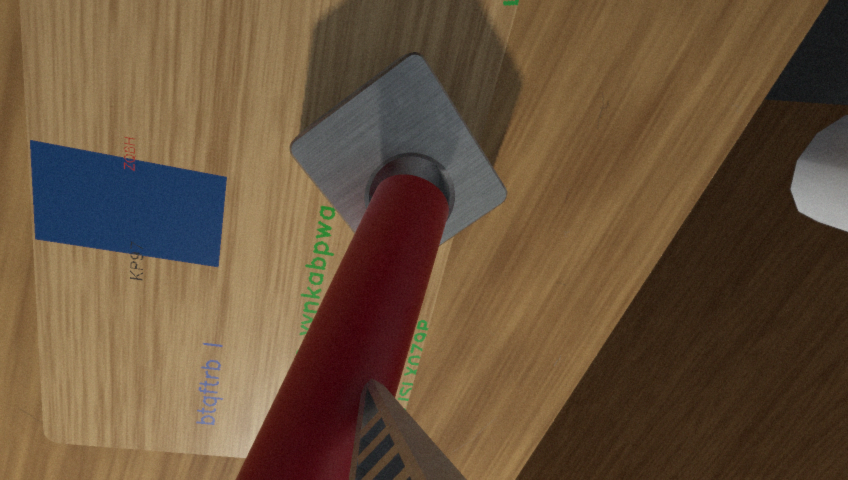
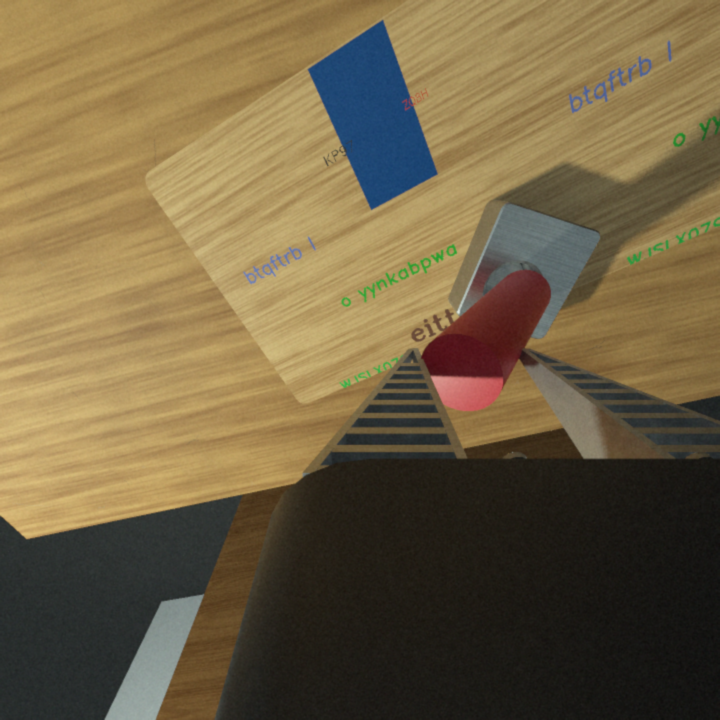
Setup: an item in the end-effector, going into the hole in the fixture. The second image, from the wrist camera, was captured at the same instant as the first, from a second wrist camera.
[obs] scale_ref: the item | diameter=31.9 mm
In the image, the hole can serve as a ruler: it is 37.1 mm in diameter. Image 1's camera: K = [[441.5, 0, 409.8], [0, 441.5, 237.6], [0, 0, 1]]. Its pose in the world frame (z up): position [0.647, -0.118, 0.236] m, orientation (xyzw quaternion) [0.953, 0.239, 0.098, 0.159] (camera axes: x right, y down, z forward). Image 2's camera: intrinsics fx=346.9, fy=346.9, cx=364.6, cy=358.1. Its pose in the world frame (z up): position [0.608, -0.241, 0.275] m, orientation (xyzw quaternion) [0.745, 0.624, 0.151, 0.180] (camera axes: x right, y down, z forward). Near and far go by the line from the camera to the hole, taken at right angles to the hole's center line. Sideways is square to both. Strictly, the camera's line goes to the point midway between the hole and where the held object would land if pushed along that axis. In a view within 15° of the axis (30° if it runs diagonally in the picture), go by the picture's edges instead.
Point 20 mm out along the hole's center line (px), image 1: (415, 211)
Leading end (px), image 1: (411, 205)
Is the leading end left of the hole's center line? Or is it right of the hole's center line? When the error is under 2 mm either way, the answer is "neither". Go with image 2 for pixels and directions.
neither
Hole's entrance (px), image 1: (410, 198)
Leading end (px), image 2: (523, 295)
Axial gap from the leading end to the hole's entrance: 15 mm
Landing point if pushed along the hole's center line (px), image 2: (513, 288)
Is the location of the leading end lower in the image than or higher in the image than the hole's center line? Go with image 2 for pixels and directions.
Higher
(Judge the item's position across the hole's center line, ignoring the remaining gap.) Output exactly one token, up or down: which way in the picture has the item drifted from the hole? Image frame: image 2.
up
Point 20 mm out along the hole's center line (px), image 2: (525, 300)
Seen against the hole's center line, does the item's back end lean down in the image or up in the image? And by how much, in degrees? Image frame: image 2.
0 degrees
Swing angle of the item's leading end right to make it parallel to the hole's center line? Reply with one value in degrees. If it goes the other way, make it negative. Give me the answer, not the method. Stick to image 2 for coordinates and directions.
-33
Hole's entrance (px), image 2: (513, 291)
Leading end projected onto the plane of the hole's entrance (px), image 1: (407, 195)
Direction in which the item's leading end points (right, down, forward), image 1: [0.25, -0.70, 0.67]
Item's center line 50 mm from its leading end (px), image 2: (504, 318)
